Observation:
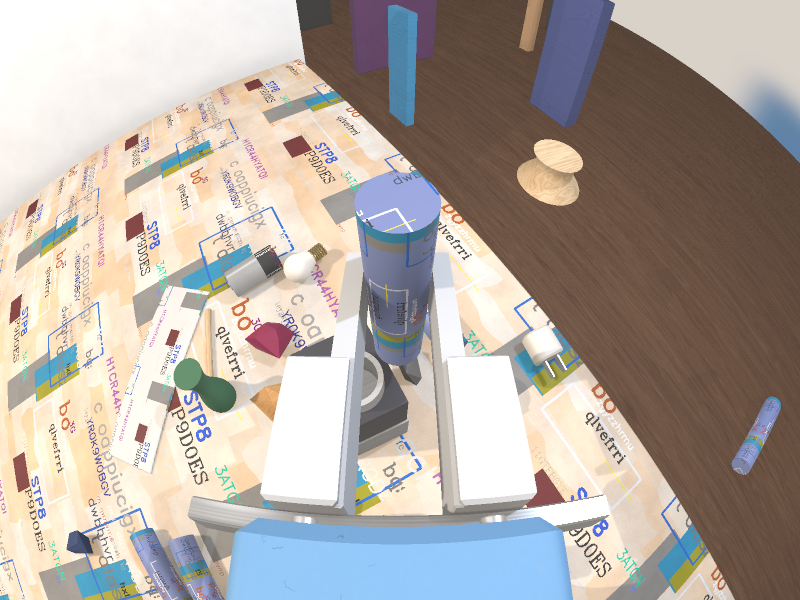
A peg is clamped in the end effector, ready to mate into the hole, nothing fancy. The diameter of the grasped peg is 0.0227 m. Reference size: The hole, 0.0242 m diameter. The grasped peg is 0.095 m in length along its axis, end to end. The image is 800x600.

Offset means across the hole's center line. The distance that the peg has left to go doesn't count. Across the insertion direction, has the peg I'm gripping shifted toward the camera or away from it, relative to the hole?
It has shifted away from the camera.
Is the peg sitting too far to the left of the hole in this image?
No
